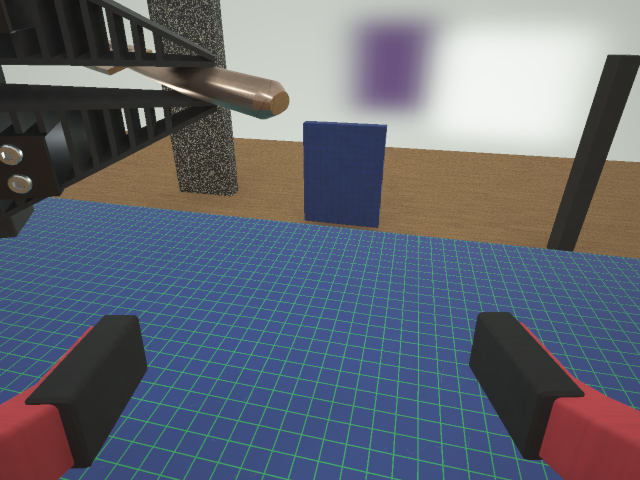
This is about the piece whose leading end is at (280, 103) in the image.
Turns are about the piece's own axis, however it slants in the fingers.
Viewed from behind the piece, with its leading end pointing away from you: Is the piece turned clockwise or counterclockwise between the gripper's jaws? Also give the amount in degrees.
clockwise, 19.7°
